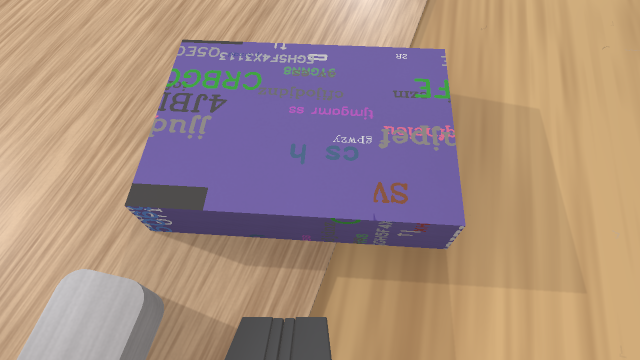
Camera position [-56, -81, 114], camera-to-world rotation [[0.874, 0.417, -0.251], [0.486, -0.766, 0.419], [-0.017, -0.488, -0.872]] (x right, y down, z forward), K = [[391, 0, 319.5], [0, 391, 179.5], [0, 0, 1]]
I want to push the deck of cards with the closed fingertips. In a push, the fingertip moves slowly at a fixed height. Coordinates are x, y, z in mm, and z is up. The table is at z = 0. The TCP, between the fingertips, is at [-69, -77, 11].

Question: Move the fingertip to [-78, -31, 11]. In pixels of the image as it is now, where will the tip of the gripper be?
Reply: [343, 189]

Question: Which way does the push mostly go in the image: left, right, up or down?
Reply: up

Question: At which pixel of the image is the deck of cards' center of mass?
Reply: [304, 136]

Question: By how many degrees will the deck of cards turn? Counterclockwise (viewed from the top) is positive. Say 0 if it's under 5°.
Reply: 11

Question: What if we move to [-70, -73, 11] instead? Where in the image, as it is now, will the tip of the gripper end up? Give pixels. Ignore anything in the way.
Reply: [293, 338]
